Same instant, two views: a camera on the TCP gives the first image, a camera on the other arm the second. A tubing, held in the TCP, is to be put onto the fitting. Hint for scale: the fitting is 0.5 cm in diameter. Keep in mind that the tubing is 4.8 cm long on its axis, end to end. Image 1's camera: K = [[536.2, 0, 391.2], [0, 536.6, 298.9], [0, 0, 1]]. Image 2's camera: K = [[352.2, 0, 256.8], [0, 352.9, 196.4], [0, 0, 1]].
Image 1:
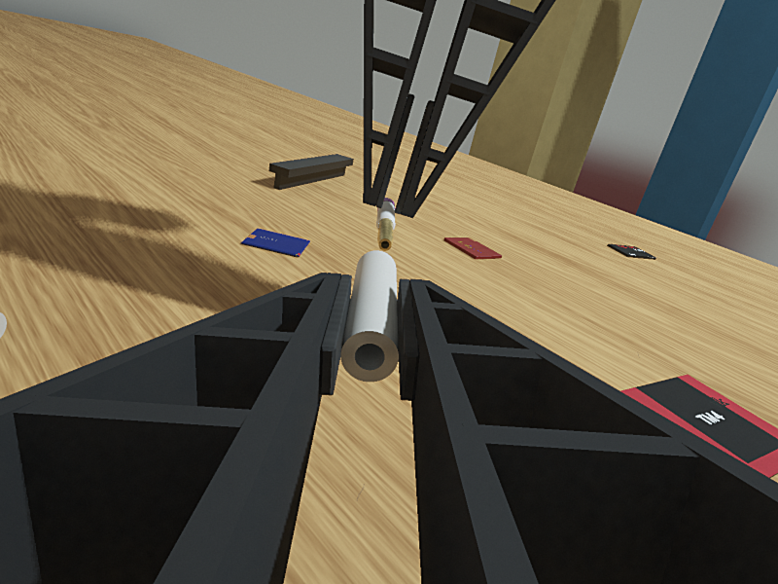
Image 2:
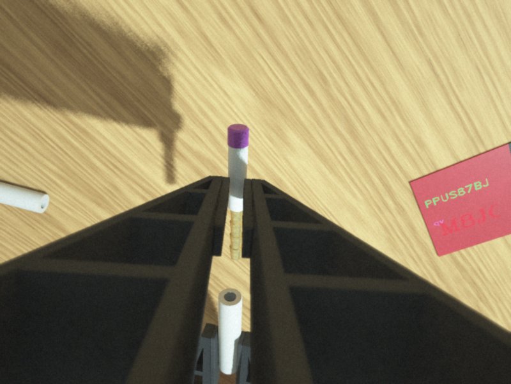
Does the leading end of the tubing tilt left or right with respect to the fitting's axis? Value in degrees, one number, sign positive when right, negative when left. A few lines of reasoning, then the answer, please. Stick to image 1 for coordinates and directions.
Leading end at (376, 269)
30 mm back along its center line: (372, 316)
If it were straight, that would be at (372, 316)
The difference has a component of 0.2 px left
At about 4.77 px/mm, that's 0.2 / 4.77 = 0.0 mm
Its rear end leans asin(0.0 / 30) = 0° that way
So: 0
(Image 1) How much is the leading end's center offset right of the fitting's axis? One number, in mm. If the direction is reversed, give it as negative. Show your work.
Leading end at (376, 269), fitting at (385, 244)
Gap along the axis ≈ 22.7 mm
Pushed straight on, it lands at (378, 244)
Its miss has a component of 7.0 px left
Scale that way ≈ 3.32 px/mm
Offset = 7.0 / 3.32 = 2.1 mm
So: -2.1
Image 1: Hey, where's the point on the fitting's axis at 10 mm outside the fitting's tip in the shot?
(384, 254)
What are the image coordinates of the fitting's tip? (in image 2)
(235, 257)
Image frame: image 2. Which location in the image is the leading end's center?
(230, 296)
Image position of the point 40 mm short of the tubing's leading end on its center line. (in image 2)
(229, 354)
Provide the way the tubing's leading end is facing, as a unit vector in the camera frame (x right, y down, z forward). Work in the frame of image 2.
[0.05, -0.85, -0.52]
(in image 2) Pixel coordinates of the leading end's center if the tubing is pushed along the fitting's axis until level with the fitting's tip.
(230, 256)
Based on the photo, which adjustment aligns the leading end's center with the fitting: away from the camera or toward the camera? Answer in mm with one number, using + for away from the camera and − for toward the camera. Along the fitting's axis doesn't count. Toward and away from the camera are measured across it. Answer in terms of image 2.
-0.6
